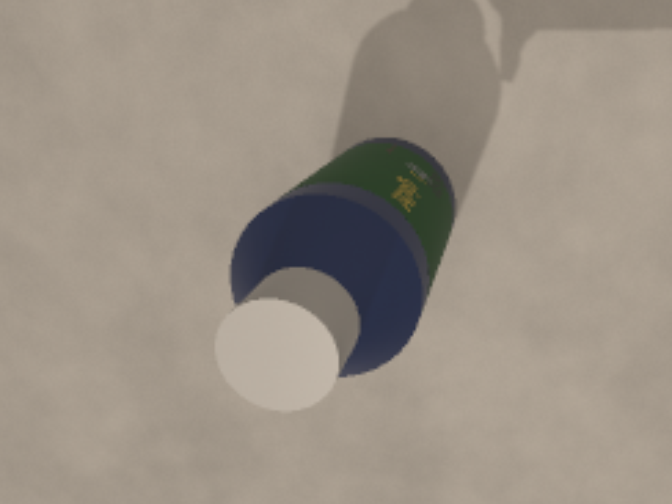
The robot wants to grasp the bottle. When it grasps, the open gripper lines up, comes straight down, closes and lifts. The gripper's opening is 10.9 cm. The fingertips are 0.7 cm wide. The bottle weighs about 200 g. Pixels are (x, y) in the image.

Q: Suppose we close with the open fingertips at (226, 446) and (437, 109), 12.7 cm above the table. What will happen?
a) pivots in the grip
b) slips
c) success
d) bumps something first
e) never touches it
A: c
